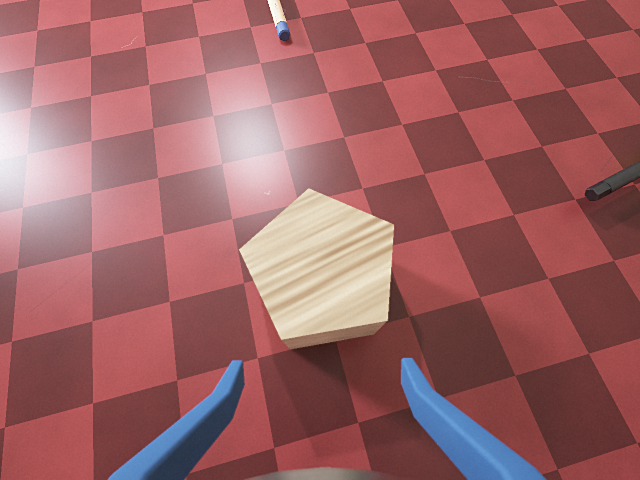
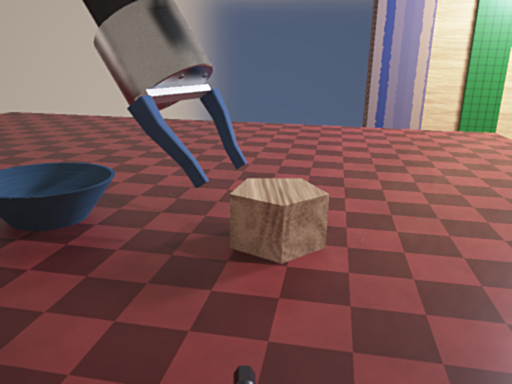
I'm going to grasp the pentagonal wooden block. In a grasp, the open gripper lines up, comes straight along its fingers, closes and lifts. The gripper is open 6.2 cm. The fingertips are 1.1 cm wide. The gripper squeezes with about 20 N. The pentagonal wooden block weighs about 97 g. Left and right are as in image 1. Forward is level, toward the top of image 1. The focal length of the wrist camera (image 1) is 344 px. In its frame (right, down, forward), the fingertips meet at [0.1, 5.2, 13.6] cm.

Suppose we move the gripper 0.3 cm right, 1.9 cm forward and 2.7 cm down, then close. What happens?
It's held firmly, and lifts cleanly.

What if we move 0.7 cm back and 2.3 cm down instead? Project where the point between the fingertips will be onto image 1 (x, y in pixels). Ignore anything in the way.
[323, 390]
